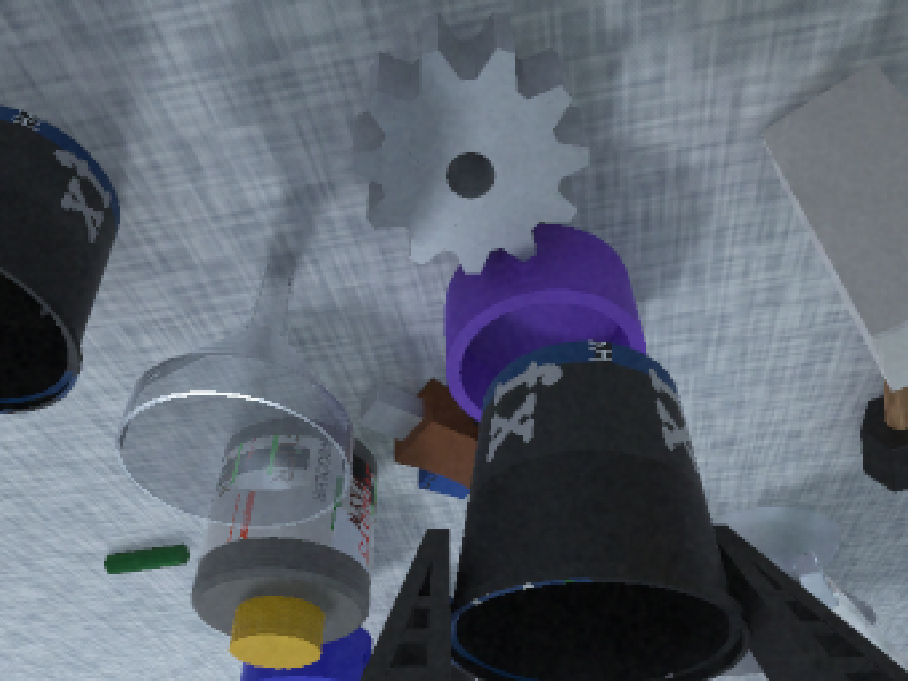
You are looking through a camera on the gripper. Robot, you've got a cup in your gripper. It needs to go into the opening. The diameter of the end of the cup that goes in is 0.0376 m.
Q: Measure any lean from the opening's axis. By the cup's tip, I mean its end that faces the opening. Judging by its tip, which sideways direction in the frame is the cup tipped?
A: Right
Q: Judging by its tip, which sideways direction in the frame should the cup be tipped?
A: Left
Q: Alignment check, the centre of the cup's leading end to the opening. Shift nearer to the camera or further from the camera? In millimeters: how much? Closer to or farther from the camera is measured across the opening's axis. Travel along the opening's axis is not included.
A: 24.8 mm further
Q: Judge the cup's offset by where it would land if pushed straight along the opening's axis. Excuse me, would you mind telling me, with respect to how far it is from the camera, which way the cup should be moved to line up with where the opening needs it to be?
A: Farther from the camera
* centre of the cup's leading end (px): (579, 413)
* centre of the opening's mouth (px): (545, 370)
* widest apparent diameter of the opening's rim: 173 px
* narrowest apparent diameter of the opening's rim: 121 px
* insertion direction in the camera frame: [-0.04, -0.81, 0.59]
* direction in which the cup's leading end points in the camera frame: [0.05, -0.81, 0.59]
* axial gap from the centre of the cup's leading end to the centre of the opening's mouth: 37.0 mm
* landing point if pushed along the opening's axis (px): (559, 289)
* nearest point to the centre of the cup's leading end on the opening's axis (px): (561, 489)
